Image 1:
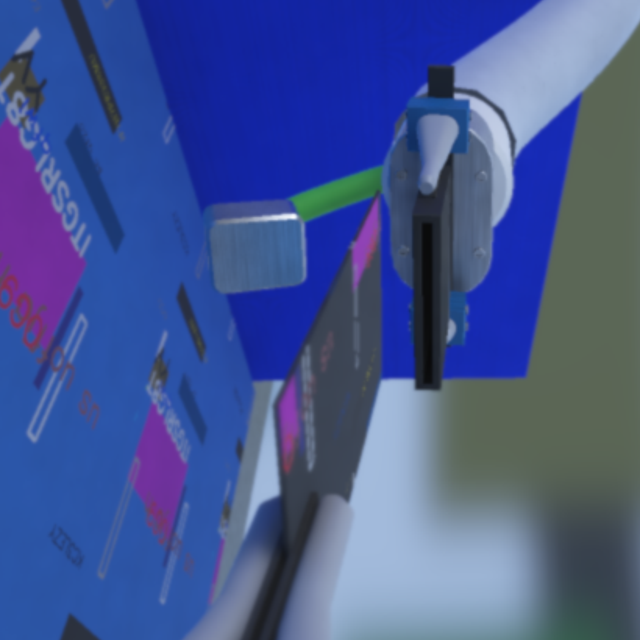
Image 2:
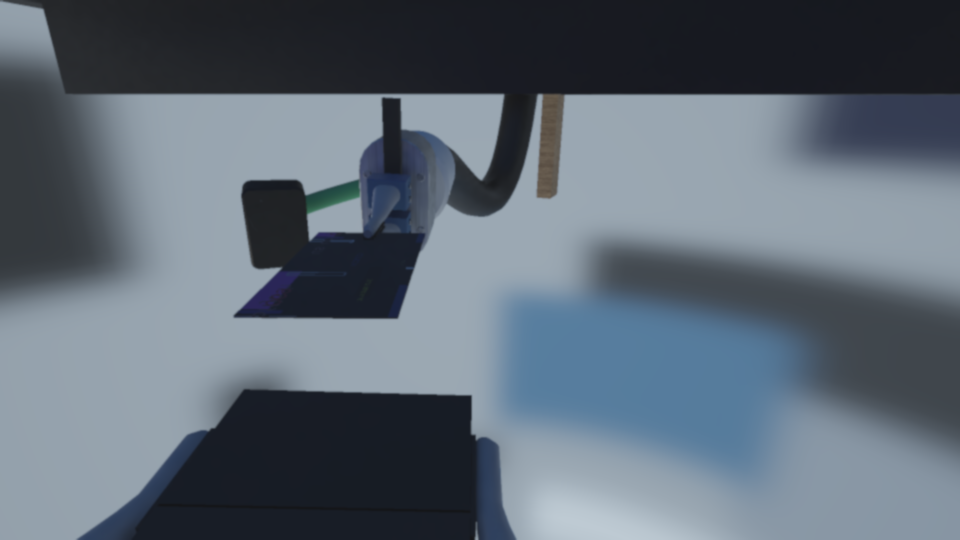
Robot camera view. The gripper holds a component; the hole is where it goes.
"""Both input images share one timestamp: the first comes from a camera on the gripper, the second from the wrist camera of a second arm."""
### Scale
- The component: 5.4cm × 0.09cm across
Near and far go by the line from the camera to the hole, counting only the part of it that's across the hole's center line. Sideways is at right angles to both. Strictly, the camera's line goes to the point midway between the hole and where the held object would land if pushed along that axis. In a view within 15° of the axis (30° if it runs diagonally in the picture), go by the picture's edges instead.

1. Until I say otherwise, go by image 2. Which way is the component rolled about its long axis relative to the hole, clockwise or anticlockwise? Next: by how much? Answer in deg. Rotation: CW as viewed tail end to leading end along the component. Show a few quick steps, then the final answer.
Across its leading end, its midline runs from (237, 317) to (393, 318)
Matched to the hole, that would run from (237, 315) to (393, 320)
So it's rolled about 2° clockwise
Answer: 2° clockwise

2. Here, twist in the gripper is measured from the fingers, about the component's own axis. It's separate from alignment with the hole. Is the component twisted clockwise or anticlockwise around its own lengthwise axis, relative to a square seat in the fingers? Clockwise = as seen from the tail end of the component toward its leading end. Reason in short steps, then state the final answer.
Across its leading end, its midline runs from (237, 317) to (393, 318)
Square in the fingers, that would run from (236, 314) to (393, 321)
So it's rolled about 3° clockwise
Answer: clockwise

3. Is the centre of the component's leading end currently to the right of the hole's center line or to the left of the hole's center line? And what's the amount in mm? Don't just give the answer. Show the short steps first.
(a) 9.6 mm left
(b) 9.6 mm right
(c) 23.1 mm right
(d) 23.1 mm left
Leading end at (315, 317), hole at (360, 403)
Gap along the axis ≈ 30.0 mm
Pushed straight in, it lands at (278, 373)
Its miss has a component of 87.0 px to the left
Scale that way ≈ 3.76 px/mm
Offset = 87.0 / 3.76 = 23.1 mm
Answer: d

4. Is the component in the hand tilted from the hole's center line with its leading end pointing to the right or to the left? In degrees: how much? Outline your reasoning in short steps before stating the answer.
Leading end at (315, 317)
50 mm back along its center line: (354, 260)
If it were straight, that would be at (354, 260)
The difference has a component of 0.0 px to the left
At about 2.38 px/mm, that's 0.0 / 2.38 = 0.0 mm
Its tail end leans asin(0.0 / 50) = 0° that way
Answer: 0°

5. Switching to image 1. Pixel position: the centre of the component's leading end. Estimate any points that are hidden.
(379, 289)

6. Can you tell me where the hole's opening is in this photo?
(427, 307)

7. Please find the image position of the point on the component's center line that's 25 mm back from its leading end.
(362, 340)

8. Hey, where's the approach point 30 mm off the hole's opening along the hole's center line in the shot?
(417, 360)

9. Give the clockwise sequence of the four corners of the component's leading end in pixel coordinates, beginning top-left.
(377, 195), (380, 195), (381, 374), (378, 373)

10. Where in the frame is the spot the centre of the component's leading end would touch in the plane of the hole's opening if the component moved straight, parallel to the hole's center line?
(394, 244)
